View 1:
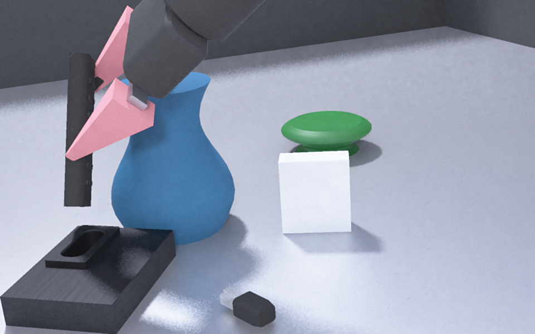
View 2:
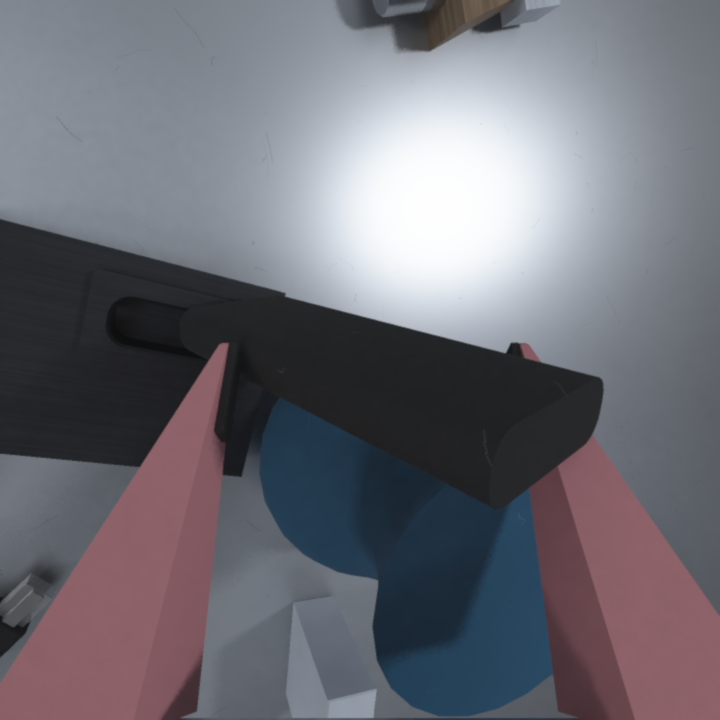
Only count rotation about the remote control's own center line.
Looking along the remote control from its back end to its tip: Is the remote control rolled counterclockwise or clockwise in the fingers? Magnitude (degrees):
Clockwise, 1°
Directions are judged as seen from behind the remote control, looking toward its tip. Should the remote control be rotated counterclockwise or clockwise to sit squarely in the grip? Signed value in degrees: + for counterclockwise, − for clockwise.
1
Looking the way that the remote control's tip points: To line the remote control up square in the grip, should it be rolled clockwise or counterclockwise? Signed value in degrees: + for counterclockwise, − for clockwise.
1
